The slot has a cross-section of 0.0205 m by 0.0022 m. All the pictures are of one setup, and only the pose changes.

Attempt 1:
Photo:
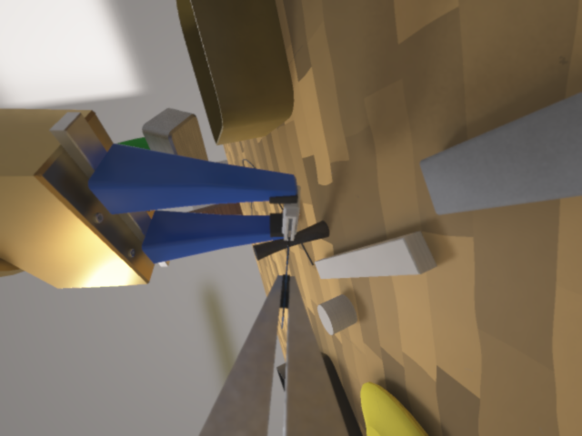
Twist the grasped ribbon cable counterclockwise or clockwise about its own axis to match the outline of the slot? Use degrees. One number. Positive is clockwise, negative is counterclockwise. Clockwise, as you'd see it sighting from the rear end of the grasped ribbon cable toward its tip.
0
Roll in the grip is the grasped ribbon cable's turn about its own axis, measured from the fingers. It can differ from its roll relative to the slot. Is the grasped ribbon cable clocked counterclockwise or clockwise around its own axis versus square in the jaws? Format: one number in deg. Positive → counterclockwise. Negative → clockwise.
0
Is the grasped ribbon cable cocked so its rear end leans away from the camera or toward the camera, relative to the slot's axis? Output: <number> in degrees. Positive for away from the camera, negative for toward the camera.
0
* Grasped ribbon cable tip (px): [289, 240]
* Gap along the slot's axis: 7.8 mm

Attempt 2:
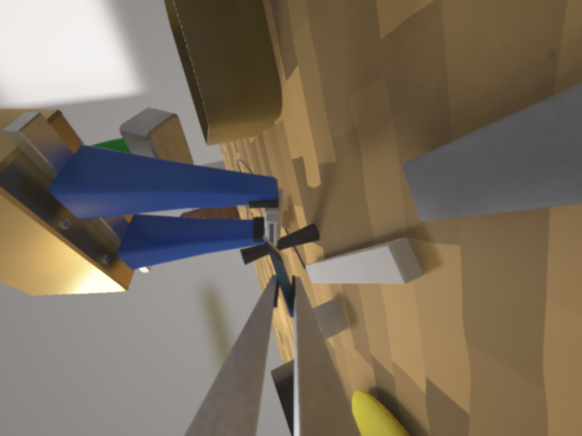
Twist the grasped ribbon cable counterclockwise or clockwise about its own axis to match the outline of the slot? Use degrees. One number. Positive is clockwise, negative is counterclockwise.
25
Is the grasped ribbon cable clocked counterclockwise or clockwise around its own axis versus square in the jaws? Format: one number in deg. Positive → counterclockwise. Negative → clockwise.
25
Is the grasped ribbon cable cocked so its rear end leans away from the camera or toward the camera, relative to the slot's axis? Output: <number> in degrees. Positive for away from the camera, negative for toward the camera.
-5
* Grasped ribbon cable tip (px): [271, 243]
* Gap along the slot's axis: 3.0 mm

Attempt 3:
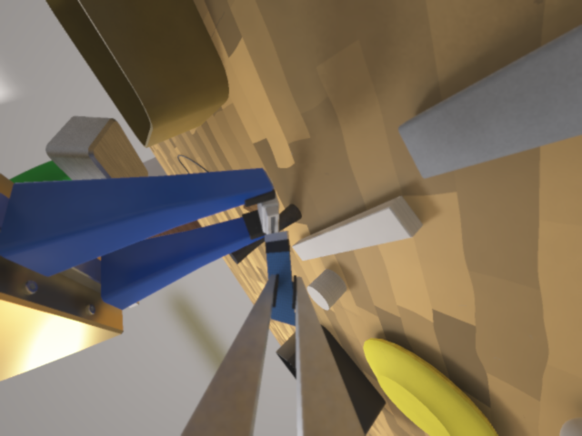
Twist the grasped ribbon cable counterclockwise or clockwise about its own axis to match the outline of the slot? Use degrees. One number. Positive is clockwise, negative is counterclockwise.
-31
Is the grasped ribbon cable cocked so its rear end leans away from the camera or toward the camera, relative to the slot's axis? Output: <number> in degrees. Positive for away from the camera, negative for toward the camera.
25
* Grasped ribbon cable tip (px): [275, 232]
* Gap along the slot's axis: 5.1 mm

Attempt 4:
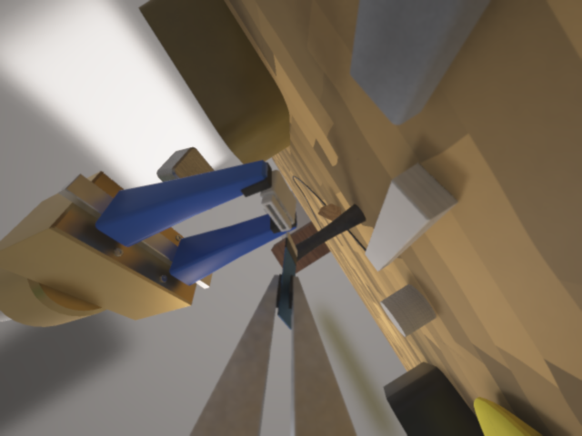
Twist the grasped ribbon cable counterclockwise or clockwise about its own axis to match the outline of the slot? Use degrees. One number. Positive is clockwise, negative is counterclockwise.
-8
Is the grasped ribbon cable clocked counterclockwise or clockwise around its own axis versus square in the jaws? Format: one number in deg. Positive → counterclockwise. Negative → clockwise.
19
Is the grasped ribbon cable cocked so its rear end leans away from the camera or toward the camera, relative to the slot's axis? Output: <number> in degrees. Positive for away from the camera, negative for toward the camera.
0
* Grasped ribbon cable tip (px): [292, 241]
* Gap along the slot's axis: 4.3 mm

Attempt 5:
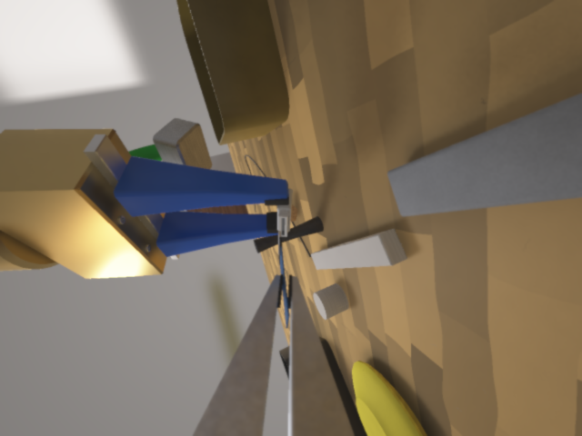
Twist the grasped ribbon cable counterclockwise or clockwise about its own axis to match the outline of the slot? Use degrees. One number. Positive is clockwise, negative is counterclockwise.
-1
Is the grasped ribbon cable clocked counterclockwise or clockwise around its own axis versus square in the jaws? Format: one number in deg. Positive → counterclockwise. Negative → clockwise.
0
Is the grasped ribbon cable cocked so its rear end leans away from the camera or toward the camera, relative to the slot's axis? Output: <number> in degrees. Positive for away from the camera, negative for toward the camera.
-4
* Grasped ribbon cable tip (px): [279, 240]
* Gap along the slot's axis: 20.6 mm
